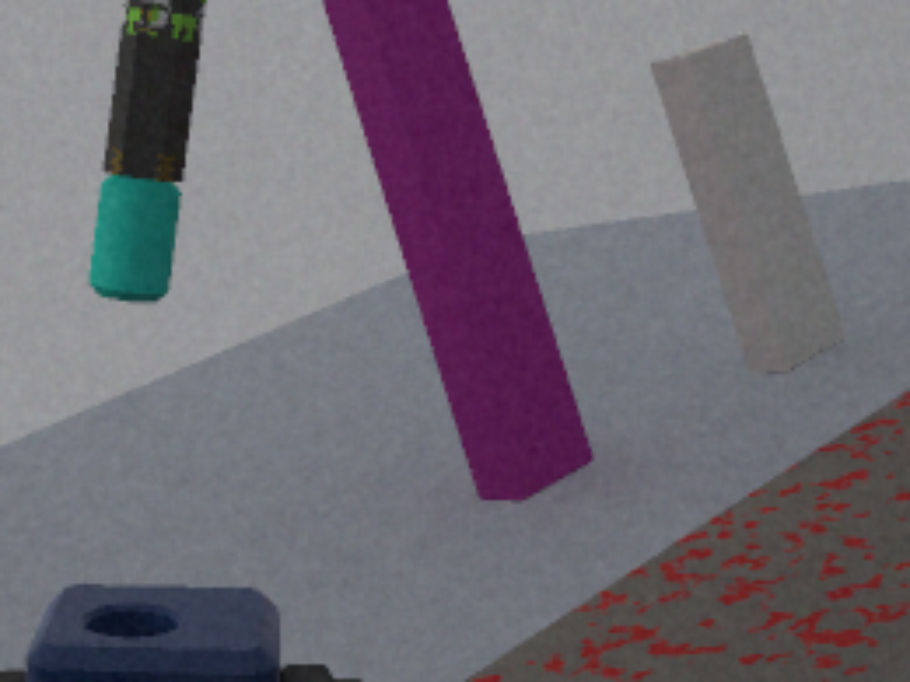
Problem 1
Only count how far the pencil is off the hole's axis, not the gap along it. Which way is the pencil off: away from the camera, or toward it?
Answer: away
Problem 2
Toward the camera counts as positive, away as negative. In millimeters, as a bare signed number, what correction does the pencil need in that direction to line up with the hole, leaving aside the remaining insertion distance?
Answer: 4.2
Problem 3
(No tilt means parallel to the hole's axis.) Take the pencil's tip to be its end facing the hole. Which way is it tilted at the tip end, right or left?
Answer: left
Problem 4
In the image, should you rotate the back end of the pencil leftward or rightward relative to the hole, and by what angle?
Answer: Leftward, 8.0°
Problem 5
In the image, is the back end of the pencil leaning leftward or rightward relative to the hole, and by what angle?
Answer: Rightward, 8.0°
